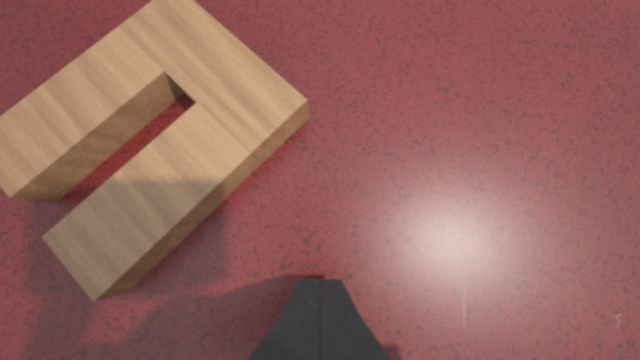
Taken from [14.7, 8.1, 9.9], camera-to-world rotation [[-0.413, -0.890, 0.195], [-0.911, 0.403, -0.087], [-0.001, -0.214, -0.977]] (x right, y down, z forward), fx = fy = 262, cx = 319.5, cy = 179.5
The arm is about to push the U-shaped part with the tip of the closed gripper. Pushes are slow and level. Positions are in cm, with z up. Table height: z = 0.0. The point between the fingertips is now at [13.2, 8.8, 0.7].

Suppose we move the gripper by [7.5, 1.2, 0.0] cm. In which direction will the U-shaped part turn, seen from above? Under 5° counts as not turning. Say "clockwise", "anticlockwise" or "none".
anticlockwise

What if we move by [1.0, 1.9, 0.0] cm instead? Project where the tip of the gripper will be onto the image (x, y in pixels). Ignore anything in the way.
[256, 283]
